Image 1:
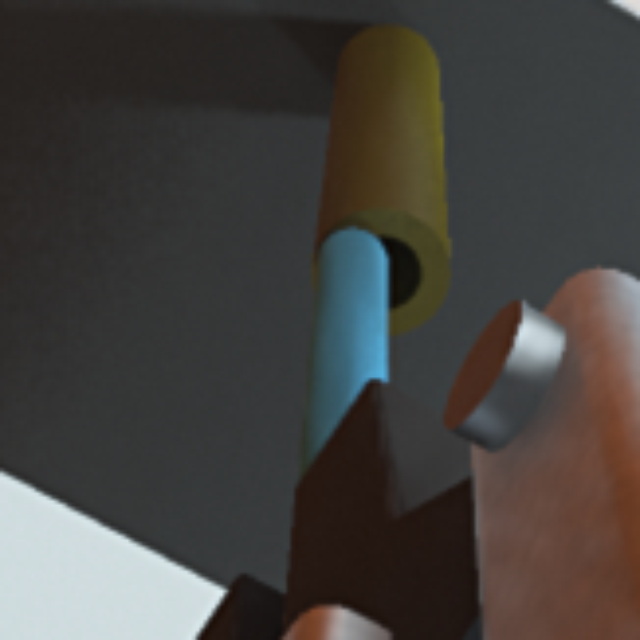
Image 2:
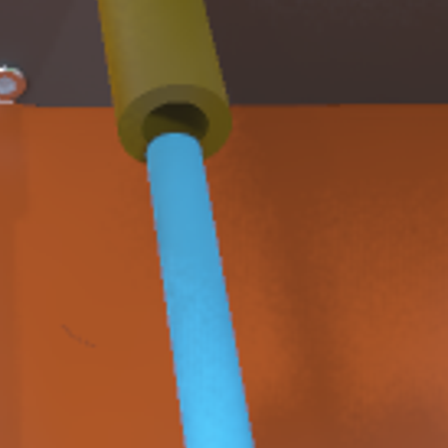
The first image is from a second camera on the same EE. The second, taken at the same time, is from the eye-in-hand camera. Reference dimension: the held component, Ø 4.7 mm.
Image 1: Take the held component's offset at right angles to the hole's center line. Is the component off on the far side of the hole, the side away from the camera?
No

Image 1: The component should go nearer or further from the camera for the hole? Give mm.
Further, 1.2 mm.

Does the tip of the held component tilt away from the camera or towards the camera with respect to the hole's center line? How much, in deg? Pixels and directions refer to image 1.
Away, 1°
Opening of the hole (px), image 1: (380, 273)
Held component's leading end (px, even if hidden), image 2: (172, 148)
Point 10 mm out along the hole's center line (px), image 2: (191, 211)
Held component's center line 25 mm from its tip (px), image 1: (345, 407)
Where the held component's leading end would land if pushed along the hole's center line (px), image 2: (172, 147)
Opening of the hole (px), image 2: (175, 127)
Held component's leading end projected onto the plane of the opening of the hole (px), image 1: (352, 256)
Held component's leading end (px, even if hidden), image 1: (352, 257)
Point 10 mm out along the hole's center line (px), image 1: (378, 330)

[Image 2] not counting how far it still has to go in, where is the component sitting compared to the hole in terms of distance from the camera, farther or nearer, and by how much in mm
farther, 2.3 mm
